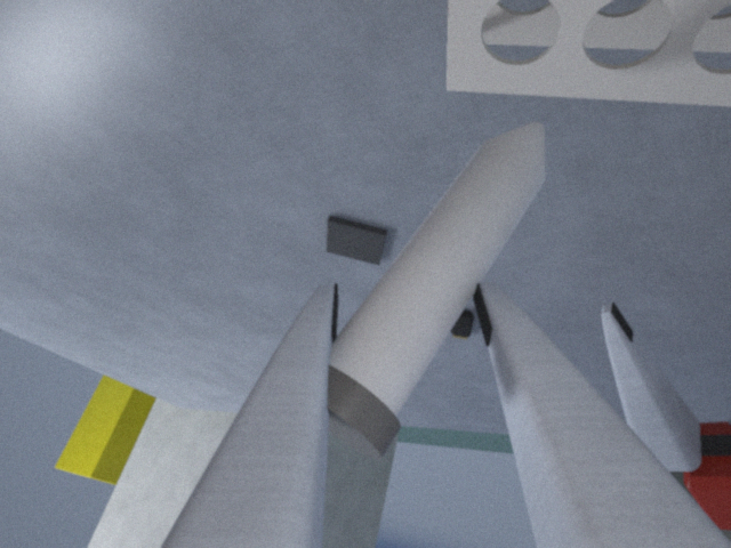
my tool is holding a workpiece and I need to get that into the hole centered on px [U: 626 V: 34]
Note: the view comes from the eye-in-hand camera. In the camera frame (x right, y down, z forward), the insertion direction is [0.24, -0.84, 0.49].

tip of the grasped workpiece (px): [536, 128]
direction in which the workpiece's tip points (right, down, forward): [0.56, -0.72, 0.42]
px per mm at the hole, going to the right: 3.8
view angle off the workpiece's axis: 42°
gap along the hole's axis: 17.7 mm
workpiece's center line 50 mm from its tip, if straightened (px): [524, 251]
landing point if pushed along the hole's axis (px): [539, 93]
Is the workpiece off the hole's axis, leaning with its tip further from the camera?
yes
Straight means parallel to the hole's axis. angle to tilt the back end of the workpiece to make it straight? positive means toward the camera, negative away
-7°
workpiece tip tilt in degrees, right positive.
19
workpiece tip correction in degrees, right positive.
-19
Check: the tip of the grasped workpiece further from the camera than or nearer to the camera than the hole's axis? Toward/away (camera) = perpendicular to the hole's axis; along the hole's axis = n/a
further
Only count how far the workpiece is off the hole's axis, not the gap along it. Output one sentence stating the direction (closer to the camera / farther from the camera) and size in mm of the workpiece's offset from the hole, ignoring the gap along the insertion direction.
The workpiece is 18.4 mm farther from the camera.
